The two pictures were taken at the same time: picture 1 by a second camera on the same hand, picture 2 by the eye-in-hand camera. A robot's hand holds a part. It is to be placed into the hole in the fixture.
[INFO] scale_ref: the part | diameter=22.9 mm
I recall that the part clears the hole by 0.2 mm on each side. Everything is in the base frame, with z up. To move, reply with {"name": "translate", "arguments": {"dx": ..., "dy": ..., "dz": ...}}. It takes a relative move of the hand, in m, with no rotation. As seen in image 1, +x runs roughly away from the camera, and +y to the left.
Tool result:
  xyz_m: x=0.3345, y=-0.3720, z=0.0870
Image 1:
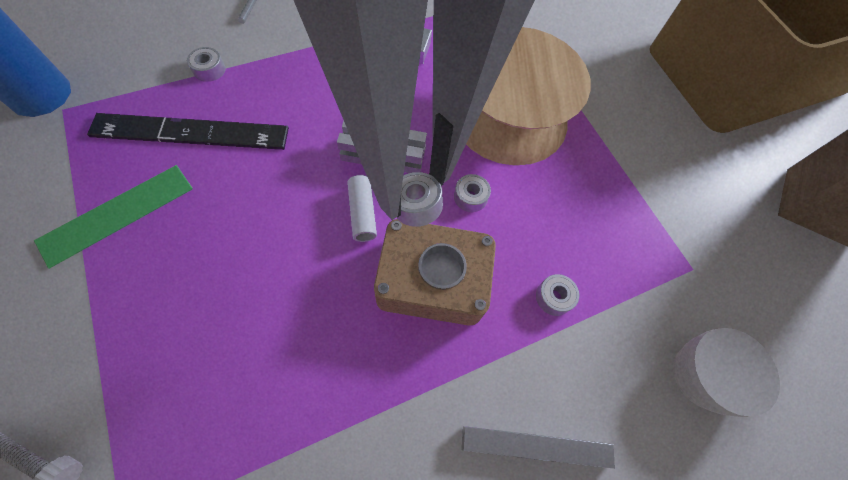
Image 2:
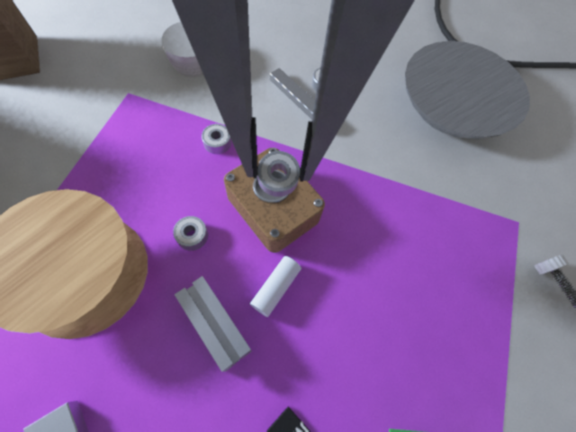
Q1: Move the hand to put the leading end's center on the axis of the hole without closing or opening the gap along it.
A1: {"name": "translate", "arguments": {"dx": -0.0094, "dy": -0.0172, "dz": 0.0000}}
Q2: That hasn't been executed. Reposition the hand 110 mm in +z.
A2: {"name": "translate", "arguments": {"dx": 0.0000, "dy": 0.0000, "dz": 0.1100}}
